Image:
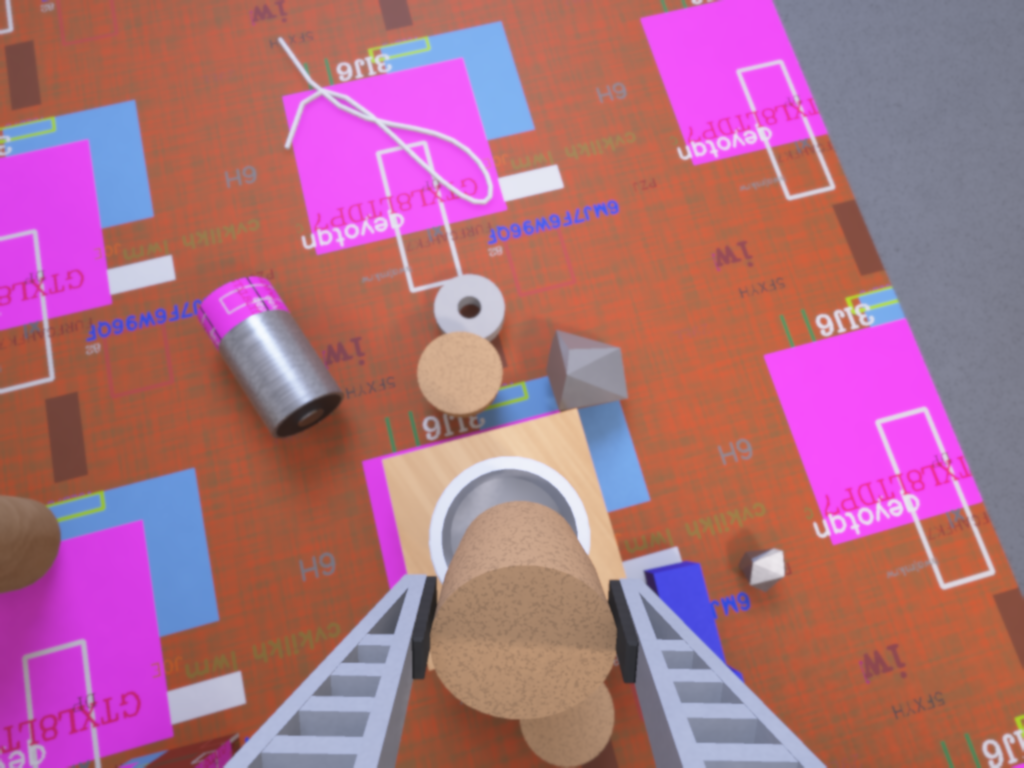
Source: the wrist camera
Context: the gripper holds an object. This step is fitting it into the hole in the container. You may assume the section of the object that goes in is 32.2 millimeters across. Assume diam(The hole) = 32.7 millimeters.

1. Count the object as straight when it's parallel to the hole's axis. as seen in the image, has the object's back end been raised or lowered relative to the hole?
it's been lowered.
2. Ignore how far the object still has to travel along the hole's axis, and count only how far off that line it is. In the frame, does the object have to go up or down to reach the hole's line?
It has to go up in the frame.
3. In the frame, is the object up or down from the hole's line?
It's down from the line in the frame.
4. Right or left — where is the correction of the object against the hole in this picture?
Left
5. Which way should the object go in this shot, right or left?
It should go left.
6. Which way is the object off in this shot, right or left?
It's off to the right.
